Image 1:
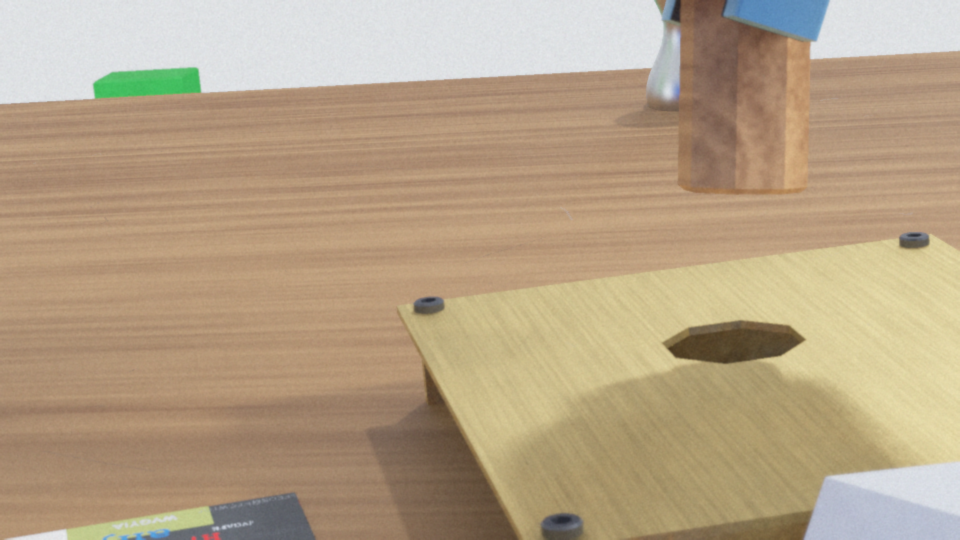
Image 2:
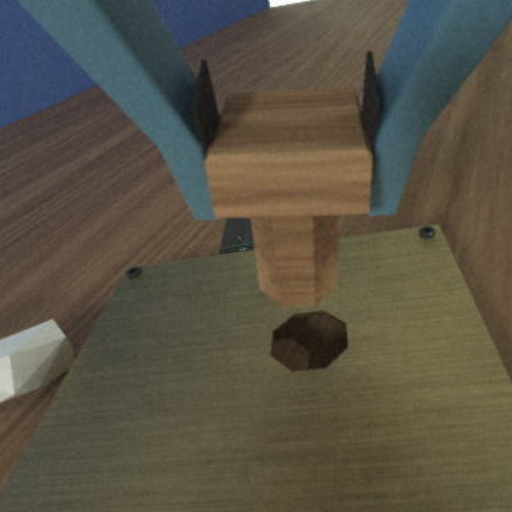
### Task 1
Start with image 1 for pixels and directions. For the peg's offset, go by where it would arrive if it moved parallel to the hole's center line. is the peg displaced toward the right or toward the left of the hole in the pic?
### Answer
toward the right
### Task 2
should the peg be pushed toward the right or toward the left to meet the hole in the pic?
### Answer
toward the left
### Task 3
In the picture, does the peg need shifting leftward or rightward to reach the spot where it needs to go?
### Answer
It needs shifting leftward.
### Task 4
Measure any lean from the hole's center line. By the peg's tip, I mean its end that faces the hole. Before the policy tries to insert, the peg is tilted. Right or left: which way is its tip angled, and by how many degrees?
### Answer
Left, 5 degrees
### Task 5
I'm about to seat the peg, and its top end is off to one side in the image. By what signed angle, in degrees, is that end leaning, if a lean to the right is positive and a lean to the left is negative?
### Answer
5°
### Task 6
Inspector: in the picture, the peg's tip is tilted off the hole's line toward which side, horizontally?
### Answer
Left
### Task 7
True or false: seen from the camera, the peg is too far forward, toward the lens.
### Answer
False
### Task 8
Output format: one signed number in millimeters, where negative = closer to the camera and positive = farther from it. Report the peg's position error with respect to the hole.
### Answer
2.7
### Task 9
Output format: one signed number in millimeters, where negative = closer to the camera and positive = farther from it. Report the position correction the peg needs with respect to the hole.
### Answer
-2.7
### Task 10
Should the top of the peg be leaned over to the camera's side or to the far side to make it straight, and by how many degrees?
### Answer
To the camera's side, 10 degrees.
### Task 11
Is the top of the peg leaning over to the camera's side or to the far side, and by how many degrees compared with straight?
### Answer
To the far side, 10 degrees.
